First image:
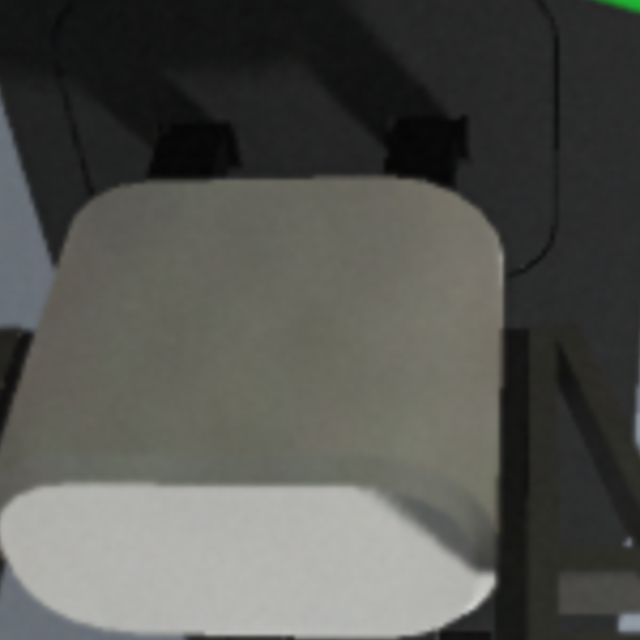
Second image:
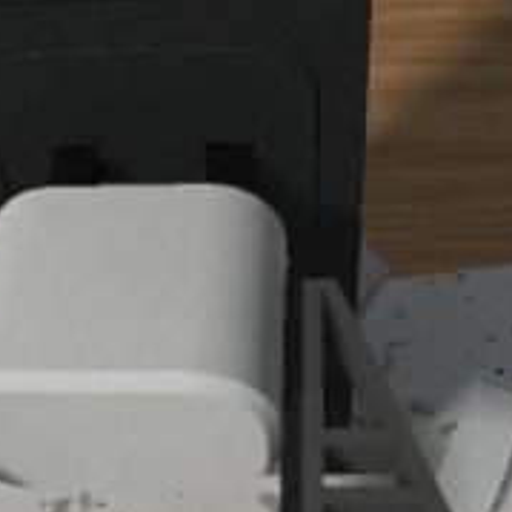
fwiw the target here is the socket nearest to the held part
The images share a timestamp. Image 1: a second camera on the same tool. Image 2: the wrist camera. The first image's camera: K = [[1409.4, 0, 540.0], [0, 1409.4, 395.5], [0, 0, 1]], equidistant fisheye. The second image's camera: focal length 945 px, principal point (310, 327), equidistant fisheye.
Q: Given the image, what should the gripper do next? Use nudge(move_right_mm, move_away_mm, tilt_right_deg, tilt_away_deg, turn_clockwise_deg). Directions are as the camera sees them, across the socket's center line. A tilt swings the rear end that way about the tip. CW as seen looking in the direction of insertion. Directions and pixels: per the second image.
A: nudge(-0.2, 0.0, -1, 0, 0)

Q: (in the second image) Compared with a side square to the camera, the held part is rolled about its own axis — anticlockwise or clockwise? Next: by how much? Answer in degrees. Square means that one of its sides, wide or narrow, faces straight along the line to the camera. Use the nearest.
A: anticlockwise, 15°
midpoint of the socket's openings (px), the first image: (310, 143)
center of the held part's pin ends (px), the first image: (308, 144)
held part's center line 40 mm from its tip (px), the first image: (247, 479)
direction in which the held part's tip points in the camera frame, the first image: [0.00, -0.75, 0.66]
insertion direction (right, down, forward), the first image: [-0.01, -0.75, 0.66]
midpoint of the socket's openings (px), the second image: (154, 159)
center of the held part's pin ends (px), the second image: (155, 161)
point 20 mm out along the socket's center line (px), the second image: (133, 259)
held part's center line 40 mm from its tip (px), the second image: (115, 387)
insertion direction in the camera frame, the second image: [0.01, -0.75, 0.66]
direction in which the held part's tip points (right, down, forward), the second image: [0.00, -0.75, 0.66]
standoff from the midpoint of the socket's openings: 0.3 mm
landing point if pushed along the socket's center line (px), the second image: (155, 160)
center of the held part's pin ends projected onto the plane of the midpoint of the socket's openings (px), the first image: (308, 142)
